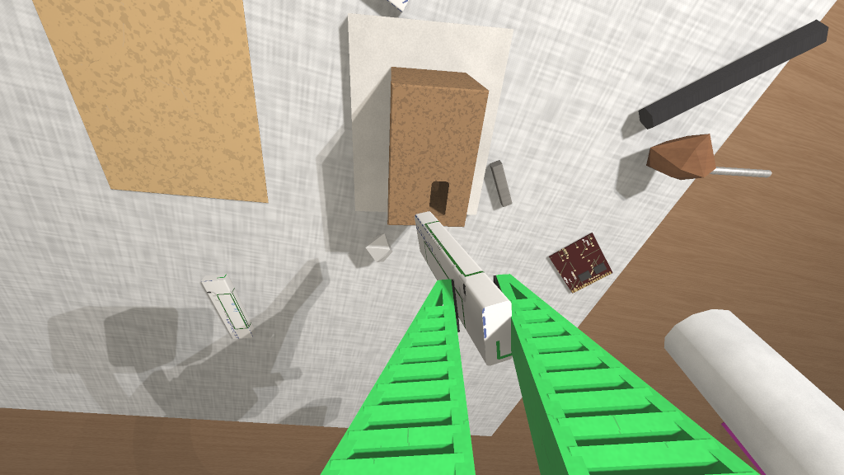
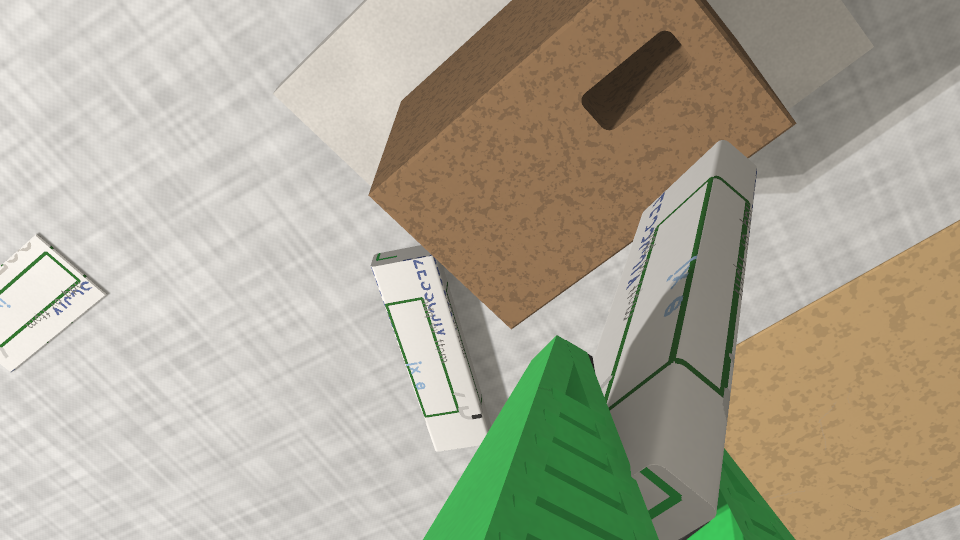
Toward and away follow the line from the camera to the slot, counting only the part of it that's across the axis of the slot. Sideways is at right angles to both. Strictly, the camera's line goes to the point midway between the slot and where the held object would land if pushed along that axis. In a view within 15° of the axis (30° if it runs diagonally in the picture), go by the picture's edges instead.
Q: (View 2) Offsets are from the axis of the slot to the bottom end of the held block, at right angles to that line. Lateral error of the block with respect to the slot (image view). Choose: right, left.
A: Right

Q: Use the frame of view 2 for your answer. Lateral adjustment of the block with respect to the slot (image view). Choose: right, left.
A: Left

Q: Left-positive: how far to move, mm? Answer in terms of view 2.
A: 3.3 mm

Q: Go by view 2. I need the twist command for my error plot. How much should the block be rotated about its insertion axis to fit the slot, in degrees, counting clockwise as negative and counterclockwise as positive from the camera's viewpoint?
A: -11.1°

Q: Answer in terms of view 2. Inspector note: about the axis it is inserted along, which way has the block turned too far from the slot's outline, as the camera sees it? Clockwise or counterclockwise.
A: counterclockwise

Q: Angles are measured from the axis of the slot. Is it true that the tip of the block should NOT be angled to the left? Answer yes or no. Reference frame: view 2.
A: no

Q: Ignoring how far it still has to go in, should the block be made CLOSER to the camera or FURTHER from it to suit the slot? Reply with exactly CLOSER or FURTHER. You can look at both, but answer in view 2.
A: CLOSER

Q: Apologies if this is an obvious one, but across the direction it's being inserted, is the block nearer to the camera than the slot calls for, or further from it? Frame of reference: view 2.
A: further
